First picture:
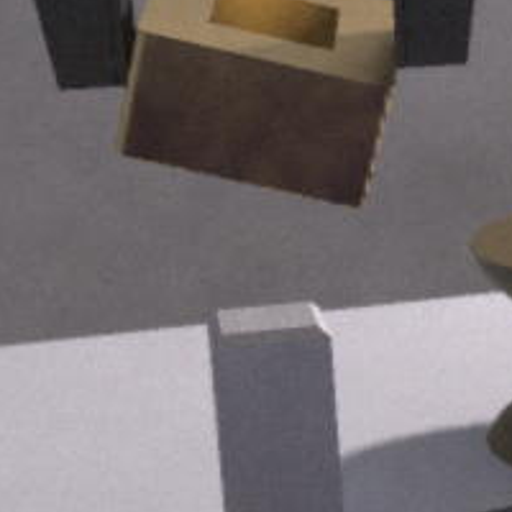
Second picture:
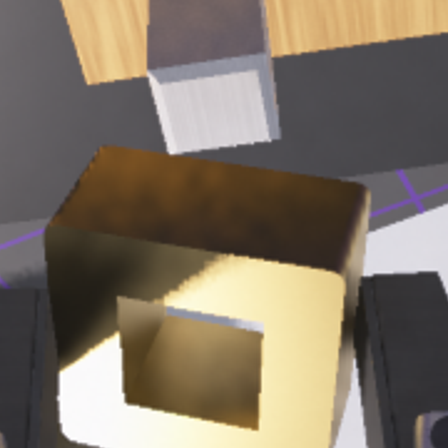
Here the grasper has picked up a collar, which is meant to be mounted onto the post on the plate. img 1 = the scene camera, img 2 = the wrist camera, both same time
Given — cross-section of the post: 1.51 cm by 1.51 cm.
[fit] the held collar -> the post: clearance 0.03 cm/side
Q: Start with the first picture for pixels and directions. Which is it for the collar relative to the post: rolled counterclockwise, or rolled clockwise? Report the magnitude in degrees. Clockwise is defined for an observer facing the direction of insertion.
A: clockwise, 8°
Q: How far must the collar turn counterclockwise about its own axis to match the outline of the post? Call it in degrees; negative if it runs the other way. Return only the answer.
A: 8
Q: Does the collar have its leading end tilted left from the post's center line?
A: yes
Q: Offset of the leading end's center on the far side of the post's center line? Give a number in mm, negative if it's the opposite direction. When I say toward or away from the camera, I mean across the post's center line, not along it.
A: 4.3
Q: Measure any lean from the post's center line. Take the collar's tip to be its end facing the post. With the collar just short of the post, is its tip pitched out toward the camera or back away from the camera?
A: Back away from the camera
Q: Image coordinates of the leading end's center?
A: (249, 133)
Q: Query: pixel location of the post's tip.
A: (266, 317)
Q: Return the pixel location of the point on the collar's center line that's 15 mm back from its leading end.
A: (273, 26)
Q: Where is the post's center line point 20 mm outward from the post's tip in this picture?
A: (254, 165)
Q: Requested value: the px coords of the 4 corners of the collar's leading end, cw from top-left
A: (145, 63), (371, 115), (363, 211), (112, 154)
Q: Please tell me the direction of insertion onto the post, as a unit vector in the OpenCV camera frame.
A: [0.06, 0.96, 0.25]
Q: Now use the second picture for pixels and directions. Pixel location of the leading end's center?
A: (229, 275)
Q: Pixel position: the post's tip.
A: (216, 112)
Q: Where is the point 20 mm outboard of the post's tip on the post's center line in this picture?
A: (222, 229)
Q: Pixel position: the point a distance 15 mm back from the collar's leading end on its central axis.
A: (193, 357)
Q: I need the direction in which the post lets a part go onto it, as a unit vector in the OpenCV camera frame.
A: [-0.01, -0.70, 0.72]
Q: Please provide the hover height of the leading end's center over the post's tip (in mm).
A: 23.4 mm
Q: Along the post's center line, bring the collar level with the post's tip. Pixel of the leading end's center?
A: (221, 136)
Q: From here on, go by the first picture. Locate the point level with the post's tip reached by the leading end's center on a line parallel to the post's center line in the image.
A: (263, 309)
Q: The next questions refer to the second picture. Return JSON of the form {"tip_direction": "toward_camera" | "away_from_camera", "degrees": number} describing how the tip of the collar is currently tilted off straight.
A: {"tip_direction": "away_from_camera", "degrees": 14}
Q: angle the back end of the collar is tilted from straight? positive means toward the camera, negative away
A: +14°
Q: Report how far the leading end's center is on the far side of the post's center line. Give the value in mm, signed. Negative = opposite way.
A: 4.3
